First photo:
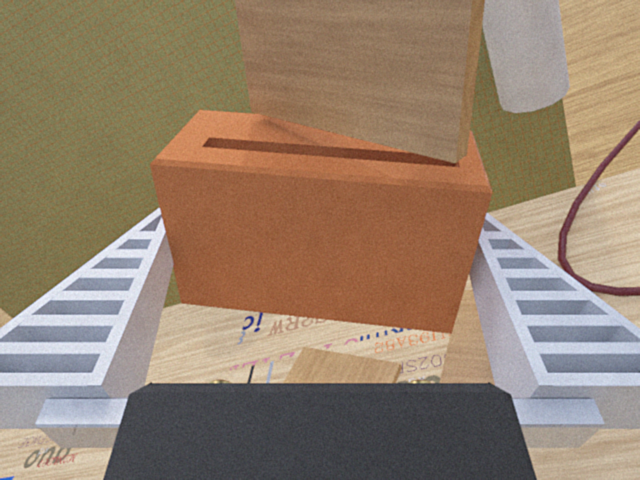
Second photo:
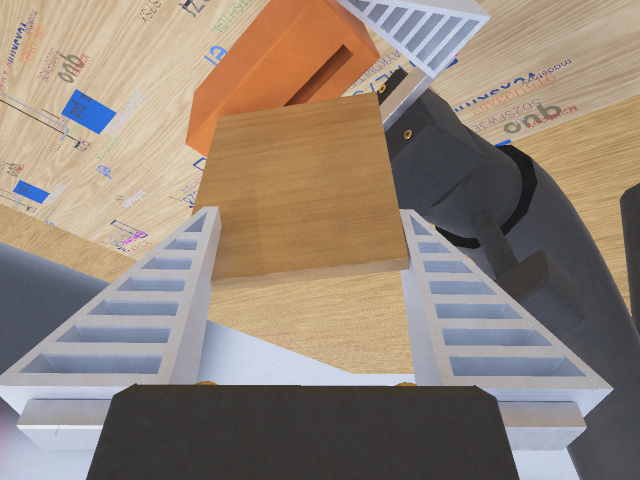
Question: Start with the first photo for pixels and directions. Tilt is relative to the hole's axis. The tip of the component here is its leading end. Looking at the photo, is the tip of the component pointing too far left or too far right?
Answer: It's pointing too far right.
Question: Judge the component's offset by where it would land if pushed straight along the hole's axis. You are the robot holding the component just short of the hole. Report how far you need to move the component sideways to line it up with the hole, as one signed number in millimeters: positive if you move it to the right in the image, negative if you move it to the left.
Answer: -3.2 mm
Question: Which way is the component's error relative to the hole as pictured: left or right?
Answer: Right
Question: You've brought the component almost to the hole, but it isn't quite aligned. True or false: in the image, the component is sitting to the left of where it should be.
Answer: False
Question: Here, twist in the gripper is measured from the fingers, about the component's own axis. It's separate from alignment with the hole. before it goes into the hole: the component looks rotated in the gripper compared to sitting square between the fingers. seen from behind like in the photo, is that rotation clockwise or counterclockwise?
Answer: counterclockwise
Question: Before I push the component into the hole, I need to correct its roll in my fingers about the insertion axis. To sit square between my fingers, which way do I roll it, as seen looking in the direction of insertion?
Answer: Clockwise
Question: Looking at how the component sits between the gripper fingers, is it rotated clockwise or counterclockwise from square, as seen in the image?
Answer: Counterclockwise
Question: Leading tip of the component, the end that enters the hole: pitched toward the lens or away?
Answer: Toward the lens
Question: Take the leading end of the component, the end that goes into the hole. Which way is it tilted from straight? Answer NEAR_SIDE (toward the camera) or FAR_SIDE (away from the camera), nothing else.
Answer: NEAR_SIDE
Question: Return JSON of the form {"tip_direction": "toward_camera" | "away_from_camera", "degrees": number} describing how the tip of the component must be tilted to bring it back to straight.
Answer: {"tip_direction": "away_from_camera", "degrees": 4}
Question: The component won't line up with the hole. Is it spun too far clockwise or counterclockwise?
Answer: It's spun 35° too far clockwise.
